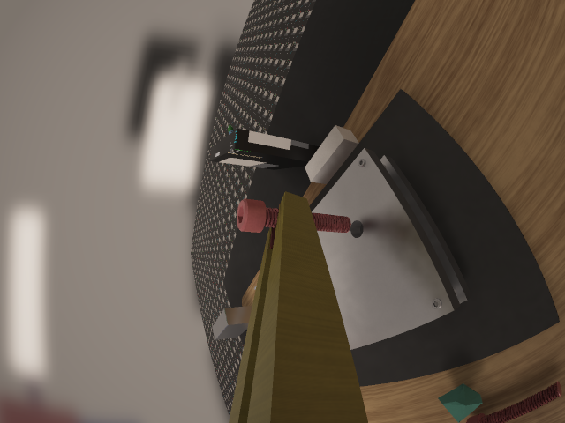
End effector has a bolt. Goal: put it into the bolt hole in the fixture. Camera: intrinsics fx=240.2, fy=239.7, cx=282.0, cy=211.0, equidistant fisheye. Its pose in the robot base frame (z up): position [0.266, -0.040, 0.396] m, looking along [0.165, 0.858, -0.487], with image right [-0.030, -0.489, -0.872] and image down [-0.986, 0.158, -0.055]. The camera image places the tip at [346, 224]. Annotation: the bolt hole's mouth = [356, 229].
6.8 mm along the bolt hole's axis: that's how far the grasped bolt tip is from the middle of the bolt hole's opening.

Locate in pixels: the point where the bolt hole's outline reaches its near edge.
[363, 229]
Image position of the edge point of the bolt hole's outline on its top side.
[356, 220]
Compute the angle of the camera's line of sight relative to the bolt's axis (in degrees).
49 deg
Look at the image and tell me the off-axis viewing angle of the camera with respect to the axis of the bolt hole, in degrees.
43 deg
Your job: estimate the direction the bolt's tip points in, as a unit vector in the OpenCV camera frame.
[0.89, 0.10, 0.44]
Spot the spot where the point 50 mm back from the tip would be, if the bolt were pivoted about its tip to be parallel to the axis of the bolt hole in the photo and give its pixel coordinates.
[246, 221]
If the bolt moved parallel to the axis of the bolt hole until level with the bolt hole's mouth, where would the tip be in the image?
[355, 225]
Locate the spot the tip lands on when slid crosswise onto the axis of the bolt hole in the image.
[347, 229]
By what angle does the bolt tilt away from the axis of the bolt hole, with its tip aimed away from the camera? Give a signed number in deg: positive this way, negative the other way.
-3
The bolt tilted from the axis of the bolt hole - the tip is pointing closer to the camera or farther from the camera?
closer
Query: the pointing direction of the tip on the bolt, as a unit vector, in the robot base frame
[-0.05, -0.05, -1.00]
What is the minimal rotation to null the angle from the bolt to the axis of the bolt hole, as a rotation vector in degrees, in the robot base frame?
[3, -3, 0]
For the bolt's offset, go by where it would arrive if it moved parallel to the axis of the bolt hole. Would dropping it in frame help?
Yes
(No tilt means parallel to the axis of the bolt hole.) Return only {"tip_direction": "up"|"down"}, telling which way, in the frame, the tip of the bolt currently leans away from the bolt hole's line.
{"tip_direction": "down"}
